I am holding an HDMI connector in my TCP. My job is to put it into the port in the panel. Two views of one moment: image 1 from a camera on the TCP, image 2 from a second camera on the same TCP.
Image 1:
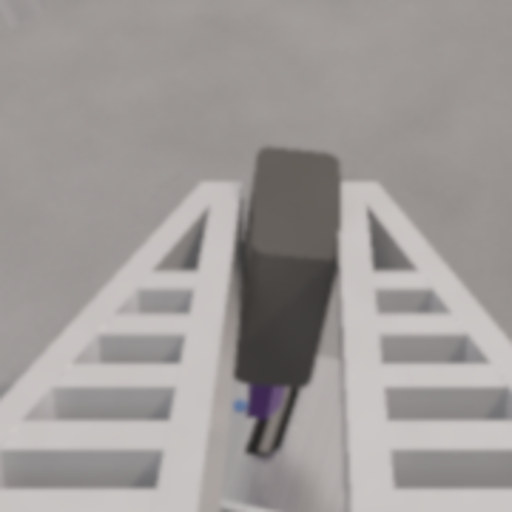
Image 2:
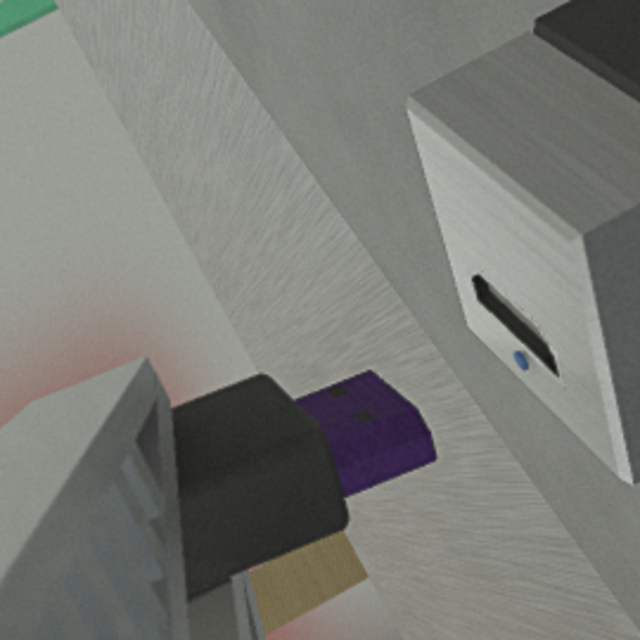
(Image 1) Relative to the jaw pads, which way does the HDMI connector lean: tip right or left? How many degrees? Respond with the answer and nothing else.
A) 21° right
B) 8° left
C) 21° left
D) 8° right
B
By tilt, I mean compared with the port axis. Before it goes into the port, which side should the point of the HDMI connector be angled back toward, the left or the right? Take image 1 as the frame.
It should be angled back toward the right.
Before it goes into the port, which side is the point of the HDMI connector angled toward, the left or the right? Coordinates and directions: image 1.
It's angled toward the left.
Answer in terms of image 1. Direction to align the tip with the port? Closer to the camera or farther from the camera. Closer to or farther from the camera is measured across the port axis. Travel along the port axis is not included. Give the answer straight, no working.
Farther
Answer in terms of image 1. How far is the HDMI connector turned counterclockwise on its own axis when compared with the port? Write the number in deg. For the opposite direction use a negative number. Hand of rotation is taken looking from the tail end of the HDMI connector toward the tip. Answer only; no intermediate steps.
15
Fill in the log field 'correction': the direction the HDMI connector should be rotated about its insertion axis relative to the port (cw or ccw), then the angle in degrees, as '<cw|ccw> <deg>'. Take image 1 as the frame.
cw 15
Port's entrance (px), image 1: (274, 414)
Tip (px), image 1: (265, 374)
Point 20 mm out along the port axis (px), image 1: (271, 326)
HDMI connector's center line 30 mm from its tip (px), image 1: (293, 221)
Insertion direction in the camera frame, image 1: [0.00, 0.76, 0.65]
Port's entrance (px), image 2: (512, 318)
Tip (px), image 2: (399, 408)
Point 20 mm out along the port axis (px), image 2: (320, 423)
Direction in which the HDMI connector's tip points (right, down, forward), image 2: [0.92, -0.35, 0.15]
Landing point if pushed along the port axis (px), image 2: (530, 336)
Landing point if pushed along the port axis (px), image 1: (267, 432)
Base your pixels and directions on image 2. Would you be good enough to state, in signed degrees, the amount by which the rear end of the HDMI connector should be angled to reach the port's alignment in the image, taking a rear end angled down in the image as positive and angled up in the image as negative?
+7°
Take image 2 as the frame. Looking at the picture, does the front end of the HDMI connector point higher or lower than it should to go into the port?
lower
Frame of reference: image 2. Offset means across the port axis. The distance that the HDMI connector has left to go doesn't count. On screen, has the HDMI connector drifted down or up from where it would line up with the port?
Down
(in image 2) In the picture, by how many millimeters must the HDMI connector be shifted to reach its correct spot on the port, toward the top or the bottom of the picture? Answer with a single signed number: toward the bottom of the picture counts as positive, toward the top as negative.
-2 mm
